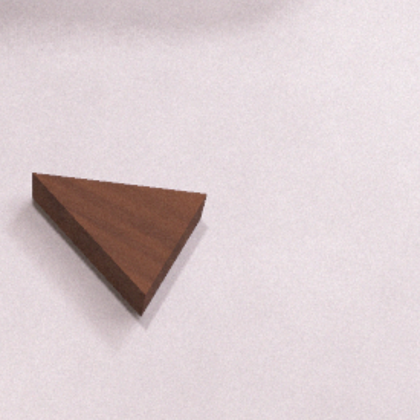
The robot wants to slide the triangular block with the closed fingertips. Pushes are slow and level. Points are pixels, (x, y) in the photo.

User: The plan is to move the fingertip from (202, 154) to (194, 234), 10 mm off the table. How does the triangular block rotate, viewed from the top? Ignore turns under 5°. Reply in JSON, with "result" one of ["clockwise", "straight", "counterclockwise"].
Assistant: {"result": "clockwise"}
